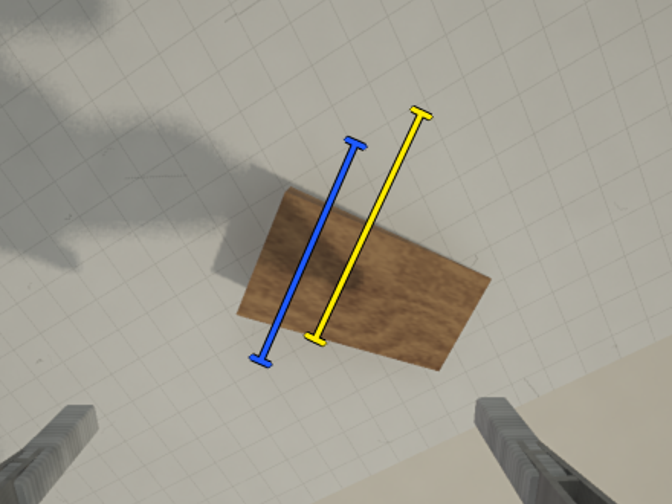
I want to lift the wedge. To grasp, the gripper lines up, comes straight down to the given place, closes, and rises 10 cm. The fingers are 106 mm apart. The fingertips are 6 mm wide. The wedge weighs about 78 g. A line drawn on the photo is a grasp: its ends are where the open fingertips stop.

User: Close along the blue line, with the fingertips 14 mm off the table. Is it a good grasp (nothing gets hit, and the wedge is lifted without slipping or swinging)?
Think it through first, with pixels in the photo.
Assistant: Open fingertips: (260, 360) and (355, 143)
Way in: clear.
The fingers overlap it by 25 mm from their tips.
Width at the pads: 51 mm
Once gripped, the pads press on it head-on.
Weight: about 78 g
Center of mass: (341, 277), 18 mm horizontally from the middle of where it's gripped
The pads can hold that.
Answer: Yes.
